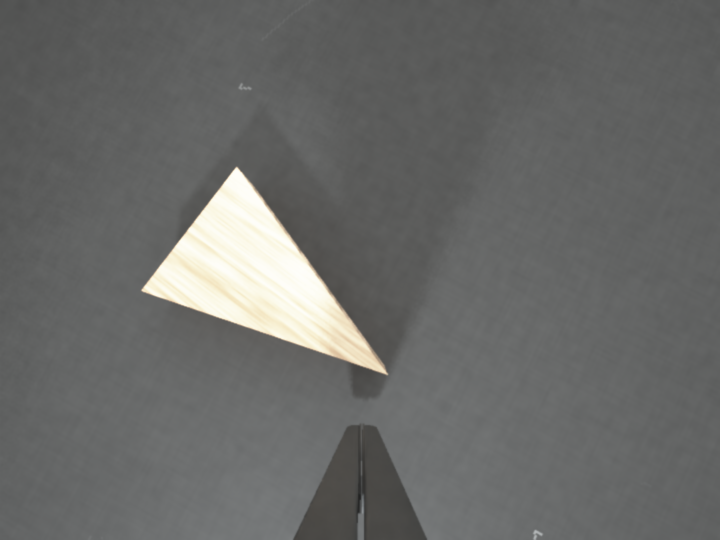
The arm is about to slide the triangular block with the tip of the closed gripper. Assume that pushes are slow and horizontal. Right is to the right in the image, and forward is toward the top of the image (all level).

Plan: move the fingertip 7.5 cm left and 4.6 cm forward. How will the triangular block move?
It slides along with almost no turn.
